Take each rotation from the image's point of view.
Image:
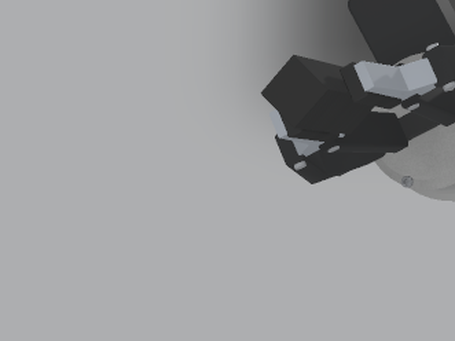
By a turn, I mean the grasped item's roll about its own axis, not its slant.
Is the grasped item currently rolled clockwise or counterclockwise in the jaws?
Counterclockwise

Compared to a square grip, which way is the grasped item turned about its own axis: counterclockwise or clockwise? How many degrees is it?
Counterclockwise, 21°
